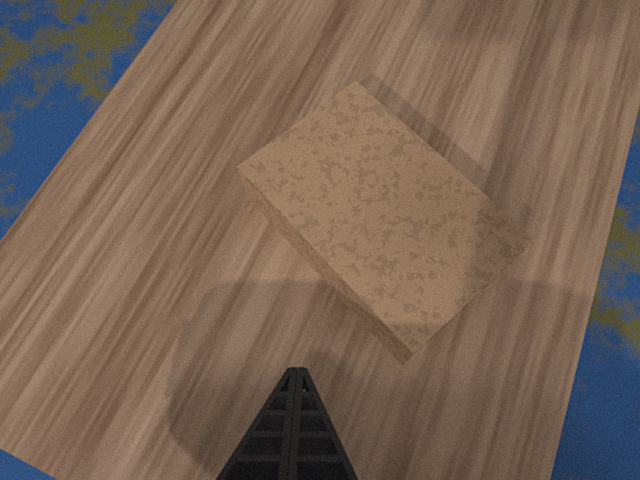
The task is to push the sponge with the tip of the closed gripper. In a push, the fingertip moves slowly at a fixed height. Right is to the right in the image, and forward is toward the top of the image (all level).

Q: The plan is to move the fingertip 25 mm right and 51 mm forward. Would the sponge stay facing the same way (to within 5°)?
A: Yes.

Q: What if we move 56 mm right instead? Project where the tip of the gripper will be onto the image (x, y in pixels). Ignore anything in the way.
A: [466, 373]

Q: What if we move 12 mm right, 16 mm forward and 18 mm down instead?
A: [332, 337]
